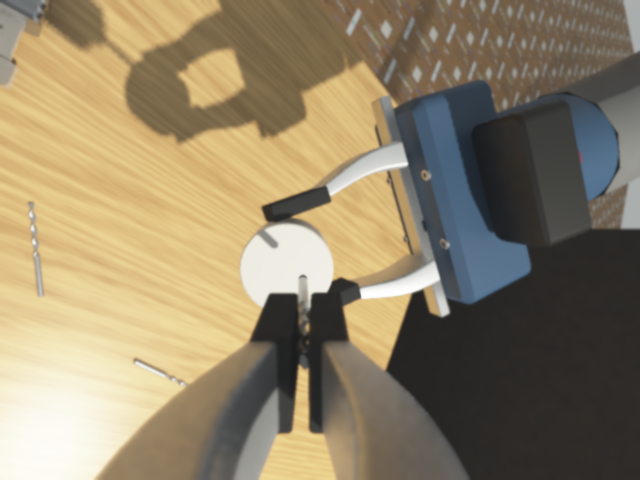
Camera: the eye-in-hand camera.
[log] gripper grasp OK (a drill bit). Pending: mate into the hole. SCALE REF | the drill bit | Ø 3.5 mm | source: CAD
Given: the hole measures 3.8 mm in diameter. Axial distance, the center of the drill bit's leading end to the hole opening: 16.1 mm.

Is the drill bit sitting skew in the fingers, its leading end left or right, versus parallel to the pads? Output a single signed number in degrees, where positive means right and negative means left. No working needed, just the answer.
-3
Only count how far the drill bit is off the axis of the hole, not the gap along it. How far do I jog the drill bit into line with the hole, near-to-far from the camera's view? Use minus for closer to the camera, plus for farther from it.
+3.7 mm
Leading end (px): [302, 281]
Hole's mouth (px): [302, 278]
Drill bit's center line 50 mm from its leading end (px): [303, 338]
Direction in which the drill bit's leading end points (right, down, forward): [-0.05, -0.16, 0.99]
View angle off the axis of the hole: 16 degrees
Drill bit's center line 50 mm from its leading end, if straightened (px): [303, 340]
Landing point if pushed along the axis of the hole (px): [302, 270]
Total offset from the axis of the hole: 3.7 mm
